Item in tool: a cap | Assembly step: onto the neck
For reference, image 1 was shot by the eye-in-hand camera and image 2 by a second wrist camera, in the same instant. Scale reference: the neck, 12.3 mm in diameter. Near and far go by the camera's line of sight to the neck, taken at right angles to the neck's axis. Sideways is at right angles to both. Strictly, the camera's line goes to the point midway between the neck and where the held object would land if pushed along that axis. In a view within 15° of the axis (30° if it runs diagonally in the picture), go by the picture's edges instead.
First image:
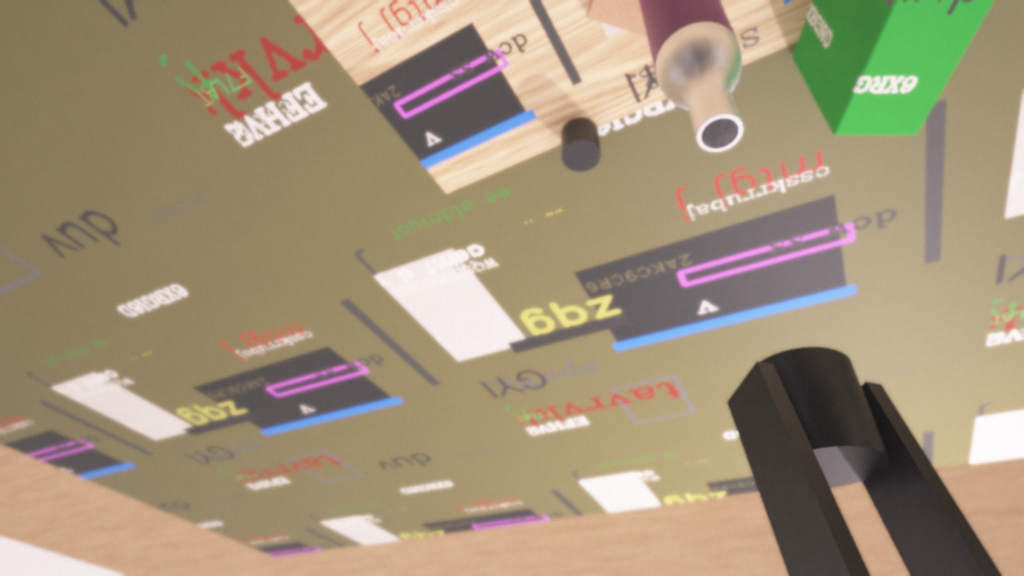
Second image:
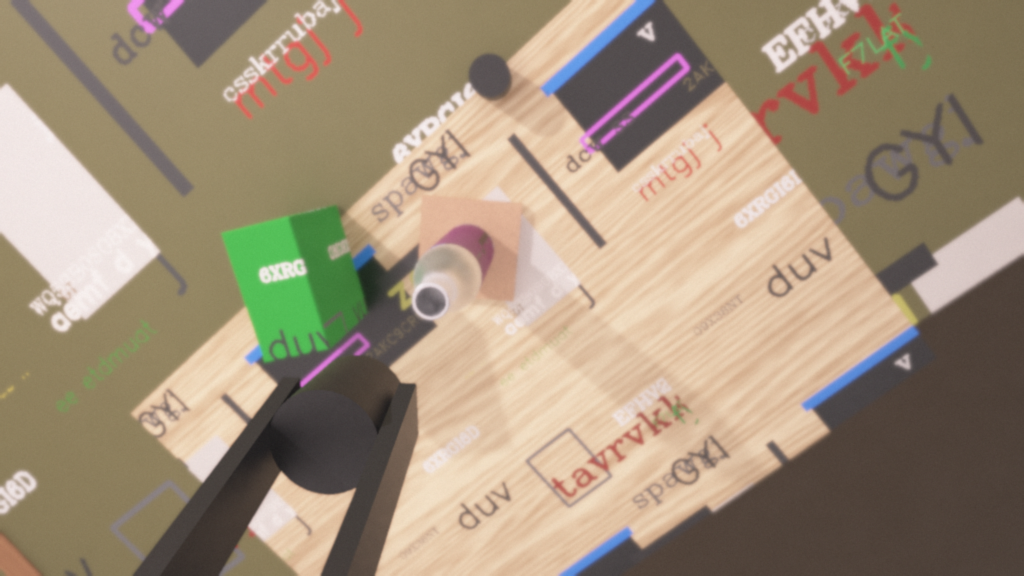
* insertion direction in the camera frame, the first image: [0.04, -0.76, 0.65]
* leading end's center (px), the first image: (797, 372)
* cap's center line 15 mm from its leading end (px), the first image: (820, 447)
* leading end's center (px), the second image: (359, 399)
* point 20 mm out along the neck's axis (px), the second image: (418, 318)
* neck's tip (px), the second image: (430, 301)
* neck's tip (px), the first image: (719, 133)
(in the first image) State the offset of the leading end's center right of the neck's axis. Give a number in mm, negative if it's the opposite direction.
0
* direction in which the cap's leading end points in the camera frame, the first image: [0.03, -0.78, 0.63]
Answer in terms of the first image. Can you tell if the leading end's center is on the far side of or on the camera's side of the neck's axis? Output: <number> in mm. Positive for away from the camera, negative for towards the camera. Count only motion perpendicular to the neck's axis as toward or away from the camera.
0
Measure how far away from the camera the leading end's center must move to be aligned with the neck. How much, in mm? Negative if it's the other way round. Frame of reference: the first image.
0
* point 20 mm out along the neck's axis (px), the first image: (734, 180)
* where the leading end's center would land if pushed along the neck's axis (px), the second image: (430, 301)
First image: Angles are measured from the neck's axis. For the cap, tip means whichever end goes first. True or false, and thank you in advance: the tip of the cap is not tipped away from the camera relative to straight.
True
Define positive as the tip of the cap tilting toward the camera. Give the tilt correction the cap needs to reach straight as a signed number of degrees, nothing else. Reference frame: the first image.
-2
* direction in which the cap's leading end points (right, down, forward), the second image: [0.07, -0.20, 0.98]
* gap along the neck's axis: 77 mm
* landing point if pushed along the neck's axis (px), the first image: (719, 133)
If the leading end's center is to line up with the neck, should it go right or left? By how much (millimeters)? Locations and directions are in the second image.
0 mm
